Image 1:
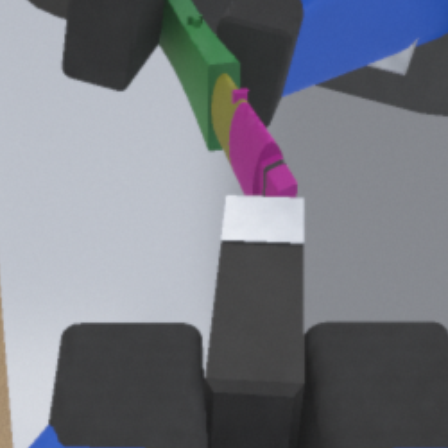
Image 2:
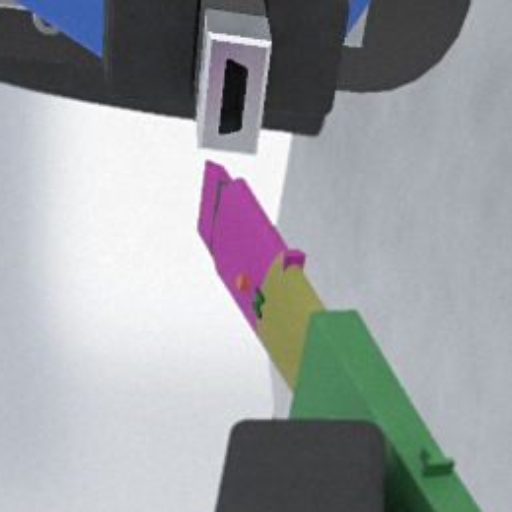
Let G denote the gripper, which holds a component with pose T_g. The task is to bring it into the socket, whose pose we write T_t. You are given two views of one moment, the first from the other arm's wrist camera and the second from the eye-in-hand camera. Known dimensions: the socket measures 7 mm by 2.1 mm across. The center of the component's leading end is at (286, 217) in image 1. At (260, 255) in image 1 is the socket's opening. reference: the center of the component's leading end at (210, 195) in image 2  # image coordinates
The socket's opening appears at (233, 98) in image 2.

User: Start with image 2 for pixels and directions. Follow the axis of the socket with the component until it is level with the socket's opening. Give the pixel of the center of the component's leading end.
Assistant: (206, 133)

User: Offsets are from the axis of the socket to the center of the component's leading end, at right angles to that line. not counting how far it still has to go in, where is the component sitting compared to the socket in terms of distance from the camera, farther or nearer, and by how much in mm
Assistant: farther, 3.1 mm

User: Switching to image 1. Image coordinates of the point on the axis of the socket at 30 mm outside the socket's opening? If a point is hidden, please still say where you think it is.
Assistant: (269, 105)

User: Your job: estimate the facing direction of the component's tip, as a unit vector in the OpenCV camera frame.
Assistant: [0.13, 0.64, -0.76]

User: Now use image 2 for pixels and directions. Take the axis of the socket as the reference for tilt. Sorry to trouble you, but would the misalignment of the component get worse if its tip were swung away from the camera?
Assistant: No

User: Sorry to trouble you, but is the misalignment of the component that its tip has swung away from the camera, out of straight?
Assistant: No

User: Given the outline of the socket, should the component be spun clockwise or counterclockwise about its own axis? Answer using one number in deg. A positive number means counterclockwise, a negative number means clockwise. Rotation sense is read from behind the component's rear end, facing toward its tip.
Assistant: 1

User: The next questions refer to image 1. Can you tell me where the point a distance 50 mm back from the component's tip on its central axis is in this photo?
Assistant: (184, 39)

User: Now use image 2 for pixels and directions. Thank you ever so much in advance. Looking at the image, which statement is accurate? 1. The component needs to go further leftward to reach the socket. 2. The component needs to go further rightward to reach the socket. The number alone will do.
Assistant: 2

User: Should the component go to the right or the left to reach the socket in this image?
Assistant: The right

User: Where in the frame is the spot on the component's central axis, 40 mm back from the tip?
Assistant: (398, 495)

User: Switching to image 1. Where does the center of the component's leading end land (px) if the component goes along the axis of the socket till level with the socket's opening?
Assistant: (284, 295)

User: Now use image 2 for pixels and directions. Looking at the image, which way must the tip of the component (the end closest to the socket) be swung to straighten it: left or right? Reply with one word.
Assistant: right

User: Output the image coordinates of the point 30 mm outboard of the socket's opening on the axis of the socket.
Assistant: (250, 254)

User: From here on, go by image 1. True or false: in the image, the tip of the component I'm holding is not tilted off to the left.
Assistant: True

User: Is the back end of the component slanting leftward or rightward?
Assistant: It slants leftward.

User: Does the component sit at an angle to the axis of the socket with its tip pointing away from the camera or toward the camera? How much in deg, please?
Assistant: 0 degrees
